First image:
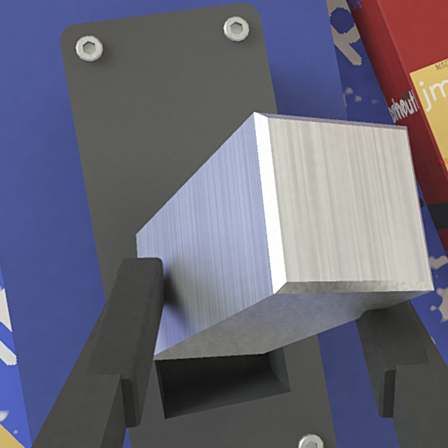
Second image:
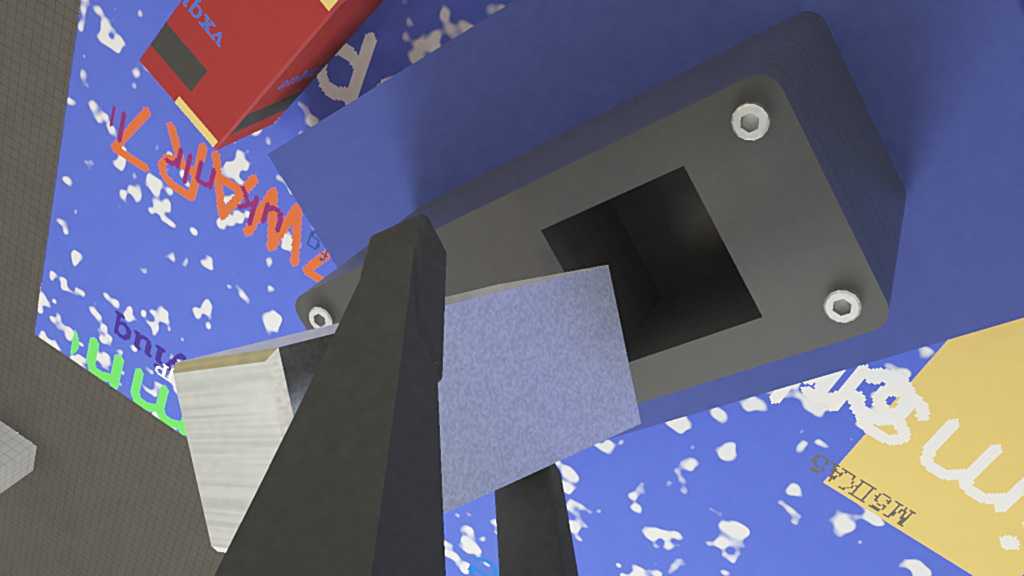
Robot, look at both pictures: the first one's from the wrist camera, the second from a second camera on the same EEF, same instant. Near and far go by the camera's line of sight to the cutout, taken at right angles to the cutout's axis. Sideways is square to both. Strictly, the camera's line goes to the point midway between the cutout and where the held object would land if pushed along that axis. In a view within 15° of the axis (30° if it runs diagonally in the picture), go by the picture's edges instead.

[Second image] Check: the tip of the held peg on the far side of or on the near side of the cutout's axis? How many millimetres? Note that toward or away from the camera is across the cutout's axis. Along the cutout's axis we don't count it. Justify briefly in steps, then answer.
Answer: Tip at (569, 348), cutout at (648, 272)
Gap along the axis ≈ 13.5 mm
Pushed straight in, it lands at (598, 309)
Its miss has a component of 58.9 px to the far side
Scale that way ≈ 5.51 px/mm
Offset = 58.9 / 5.51 = 10.7 mm
Answer: far side, 10.7 mm
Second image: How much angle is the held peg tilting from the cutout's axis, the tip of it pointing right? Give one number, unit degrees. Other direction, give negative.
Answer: 23
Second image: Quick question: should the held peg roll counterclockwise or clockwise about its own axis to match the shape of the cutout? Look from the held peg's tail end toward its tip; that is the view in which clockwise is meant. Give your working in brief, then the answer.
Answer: Across its tip, its midline runs from (555, 281) to (583, 415)
Matched to the cutout, that would run from (548, 283) to (591, 414)
So it's rolled about 8° clockwise
Answer: counterclockwise
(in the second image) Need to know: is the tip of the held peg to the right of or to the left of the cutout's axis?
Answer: left
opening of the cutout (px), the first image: (217, 342)
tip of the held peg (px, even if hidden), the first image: (198, 296)
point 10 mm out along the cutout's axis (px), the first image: (221, 348)
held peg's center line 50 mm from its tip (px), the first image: (328, 213)
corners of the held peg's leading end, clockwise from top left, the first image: (141, 242), (244, 243), (254, 348), (148, 354)
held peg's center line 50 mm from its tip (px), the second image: (281, 445)
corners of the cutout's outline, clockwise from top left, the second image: (540, 230), (683, 165), (762, 317), (617, 366)
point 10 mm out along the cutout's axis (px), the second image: (629, 300)
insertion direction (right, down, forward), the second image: [0.39, -0.42, 0.82]
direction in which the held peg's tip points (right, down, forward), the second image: [0.69, -0.17, 0.71]
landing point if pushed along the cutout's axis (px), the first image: (195, 291)
